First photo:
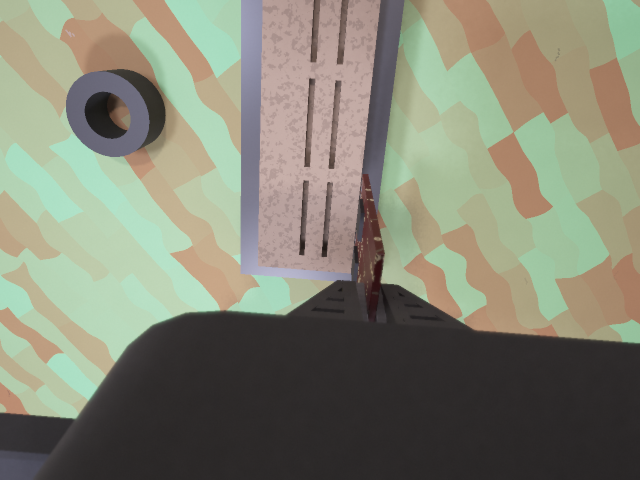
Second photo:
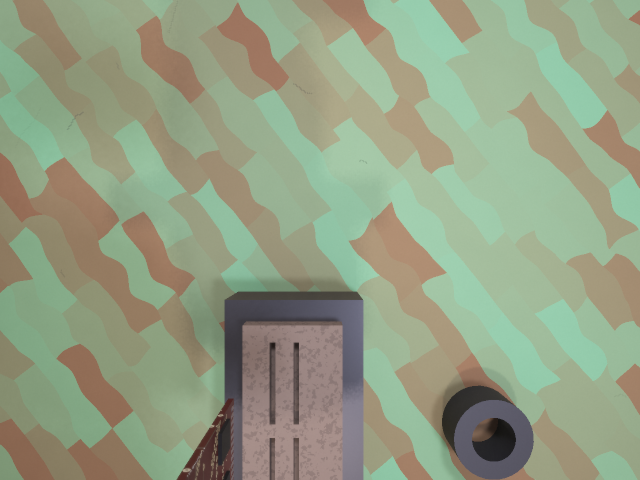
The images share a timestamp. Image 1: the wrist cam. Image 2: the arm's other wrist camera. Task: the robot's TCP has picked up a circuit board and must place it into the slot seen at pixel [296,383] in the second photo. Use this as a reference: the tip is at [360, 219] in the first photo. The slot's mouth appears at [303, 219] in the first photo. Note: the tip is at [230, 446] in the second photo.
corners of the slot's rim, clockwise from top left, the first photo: [303, 180], [309, 180], [304, 255], [299, 255]
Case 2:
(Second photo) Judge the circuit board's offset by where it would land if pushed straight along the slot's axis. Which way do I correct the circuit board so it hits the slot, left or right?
right
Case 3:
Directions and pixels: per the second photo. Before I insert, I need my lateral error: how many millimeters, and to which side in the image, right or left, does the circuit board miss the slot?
13.8 mm, left
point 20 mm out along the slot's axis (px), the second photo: [292, 403]
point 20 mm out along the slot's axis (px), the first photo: [299, 241]
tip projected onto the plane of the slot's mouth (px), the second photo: [245, 414]
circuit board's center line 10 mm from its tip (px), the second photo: [223, 462]
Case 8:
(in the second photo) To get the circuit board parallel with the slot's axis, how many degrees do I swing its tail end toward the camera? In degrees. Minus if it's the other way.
-1.5
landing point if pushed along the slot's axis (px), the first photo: [356, 194]
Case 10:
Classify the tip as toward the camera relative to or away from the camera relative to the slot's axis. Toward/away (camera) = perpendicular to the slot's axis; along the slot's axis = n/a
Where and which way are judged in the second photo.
away
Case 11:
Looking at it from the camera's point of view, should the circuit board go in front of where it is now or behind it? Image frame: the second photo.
front
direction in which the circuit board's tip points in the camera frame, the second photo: [0.00, 0.03, 1.00]
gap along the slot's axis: 25.1 mm
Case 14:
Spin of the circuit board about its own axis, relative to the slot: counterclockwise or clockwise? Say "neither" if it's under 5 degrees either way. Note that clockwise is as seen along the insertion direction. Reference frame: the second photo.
neither
